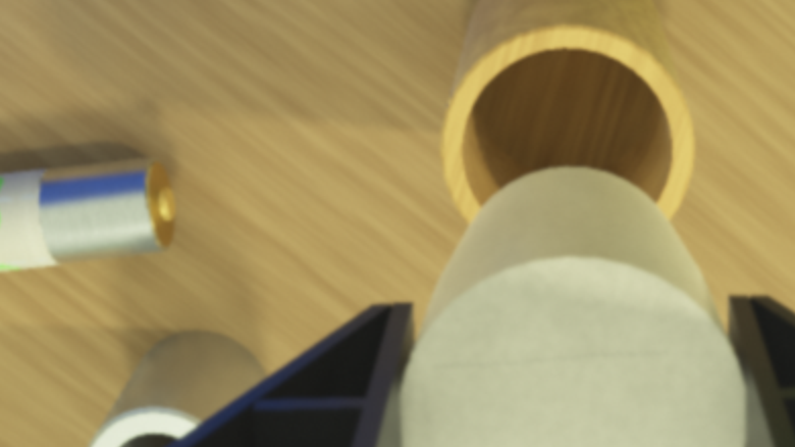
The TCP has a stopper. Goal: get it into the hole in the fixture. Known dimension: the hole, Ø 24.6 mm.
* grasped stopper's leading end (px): (570, 275)
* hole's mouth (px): (567, 151)
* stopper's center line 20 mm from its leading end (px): (572, 360)
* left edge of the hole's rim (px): (462, 153)
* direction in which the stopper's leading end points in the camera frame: [-0.01, -0.29, 0.96]
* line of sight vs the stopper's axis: 20°
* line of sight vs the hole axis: 16°
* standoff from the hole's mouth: 42.0 mm
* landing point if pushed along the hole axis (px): (567, 151)
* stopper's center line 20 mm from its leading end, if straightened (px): (572, 360)
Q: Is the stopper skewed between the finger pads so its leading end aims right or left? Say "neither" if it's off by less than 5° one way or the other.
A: neither
